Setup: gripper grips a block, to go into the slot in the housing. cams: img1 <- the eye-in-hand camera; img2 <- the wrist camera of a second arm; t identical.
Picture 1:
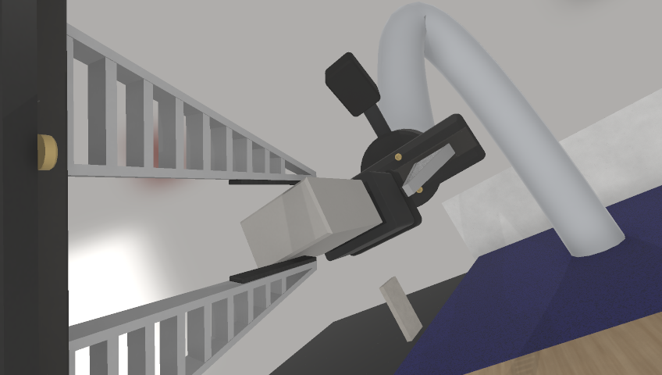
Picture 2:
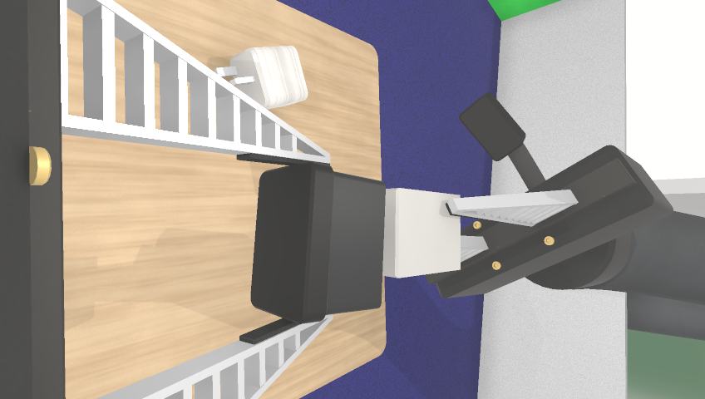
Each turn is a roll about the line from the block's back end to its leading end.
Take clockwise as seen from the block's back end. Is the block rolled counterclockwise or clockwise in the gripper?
Counterclockwise
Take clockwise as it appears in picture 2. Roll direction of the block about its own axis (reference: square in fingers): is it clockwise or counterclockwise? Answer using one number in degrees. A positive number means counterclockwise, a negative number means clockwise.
-29
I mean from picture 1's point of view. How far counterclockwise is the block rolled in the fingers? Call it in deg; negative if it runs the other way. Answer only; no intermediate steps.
29
